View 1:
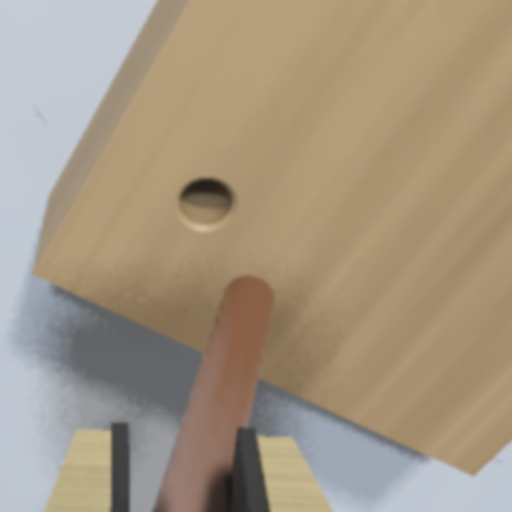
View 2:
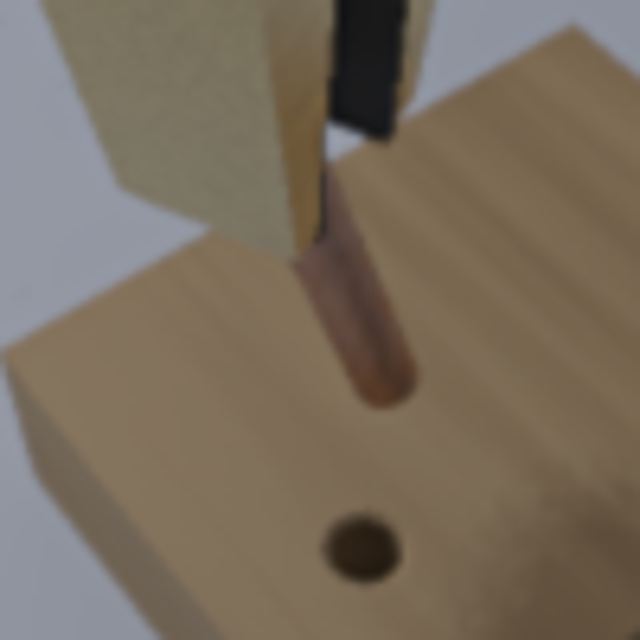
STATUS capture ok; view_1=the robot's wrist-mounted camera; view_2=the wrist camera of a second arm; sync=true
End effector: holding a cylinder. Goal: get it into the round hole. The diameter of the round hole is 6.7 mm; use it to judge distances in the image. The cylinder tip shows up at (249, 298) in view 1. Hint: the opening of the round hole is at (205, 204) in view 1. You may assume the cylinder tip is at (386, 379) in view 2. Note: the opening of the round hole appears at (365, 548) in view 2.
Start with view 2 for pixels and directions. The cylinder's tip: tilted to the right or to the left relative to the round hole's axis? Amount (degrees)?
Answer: right, 12 deg
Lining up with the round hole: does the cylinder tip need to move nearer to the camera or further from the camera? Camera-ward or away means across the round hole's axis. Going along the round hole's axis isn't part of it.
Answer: nearer
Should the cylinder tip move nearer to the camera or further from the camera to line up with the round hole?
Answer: nearer
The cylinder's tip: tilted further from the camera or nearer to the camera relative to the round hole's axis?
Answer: further
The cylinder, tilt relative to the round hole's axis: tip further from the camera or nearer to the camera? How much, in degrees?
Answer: further, 6 deg
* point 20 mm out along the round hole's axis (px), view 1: (211, 292)
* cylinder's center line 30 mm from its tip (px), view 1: (206, 452)
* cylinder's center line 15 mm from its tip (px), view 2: (341, 281)
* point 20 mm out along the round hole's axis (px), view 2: (360, 417)
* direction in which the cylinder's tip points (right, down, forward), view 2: [0.28, 0.48, 0.83]
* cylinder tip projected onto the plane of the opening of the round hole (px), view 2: (389, 514)
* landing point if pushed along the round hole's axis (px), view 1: (238, 207)
